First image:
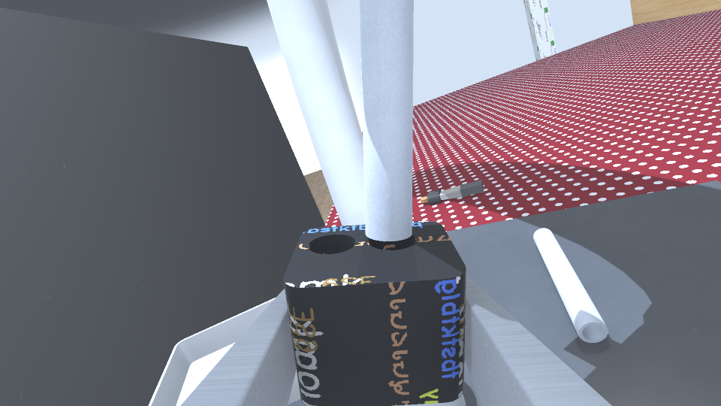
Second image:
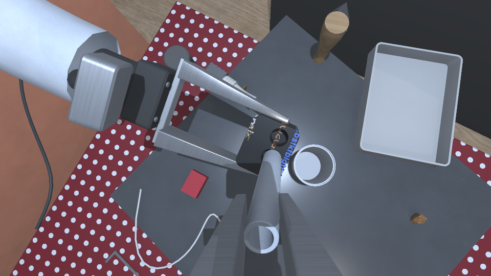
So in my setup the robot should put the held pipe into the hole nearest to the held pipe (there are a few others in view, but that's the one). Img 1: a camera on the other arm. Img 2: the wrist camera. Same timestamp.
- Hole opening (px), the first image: (392, 240)
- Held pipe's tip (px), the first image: (388, 233)
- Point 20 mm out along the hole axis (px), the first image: (389, 182)
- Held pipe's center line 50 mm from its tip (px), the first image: (387, 79)
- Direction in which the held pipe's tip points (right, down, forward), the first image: [0.02, 0.97, 0.25]
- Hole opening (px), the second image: (269, 157)
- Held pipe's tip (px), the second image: (272, 158)
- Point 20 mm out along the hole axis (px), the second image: (267, 163)
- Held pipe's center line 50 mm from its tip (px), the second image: (269, 178)
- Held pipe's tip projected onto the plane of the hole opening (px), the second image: (272, 158)
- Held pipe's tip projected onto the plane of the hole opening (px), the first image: (388, 237)

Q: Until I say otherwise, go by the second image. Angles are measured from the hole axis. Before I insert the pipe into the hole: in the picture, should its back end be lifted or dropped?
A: Lifted

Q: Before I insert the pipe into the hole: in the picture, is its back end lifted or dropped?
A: Dropped

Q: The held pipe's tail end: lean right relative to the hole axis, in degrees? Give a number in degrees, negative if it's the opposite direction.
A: 2

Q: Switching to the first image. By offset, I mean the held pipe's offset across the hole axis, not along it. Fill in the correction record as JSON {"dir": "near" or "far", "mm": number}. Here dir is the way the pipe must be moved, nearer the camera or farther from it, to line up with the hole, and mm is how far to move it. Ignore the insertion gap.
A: {"dir": "near", "mm": 2.2}

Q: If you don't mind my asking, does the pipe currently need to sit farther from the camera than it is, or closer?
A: closer
